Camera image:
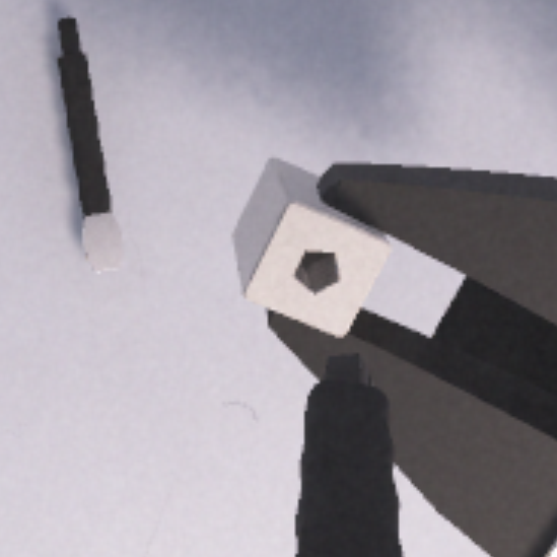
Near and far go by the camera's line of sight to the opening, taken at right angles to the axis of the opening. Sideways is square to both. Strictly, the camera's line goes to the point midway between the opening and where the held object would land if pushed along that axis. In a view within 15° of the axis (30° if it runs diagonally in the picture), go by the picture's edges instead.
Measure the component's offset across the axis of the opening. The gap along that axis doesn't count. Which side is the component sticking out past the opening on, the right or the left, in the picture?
left
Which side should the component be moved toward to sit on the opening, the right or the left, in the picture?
right
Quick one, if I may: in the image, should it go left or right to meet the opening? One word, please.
right
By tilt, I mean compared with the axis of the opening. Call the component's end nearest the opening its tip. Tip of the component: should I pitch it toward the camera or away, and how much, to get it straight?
Toward, 5°
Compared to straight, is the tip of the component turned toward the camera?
No
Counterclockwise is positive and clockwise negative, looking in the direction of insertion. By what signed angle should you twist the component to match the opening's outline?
-15°
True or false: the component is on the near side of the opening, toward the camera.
False
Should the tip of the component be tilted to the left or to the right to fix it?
The tip should be tilted to the left.
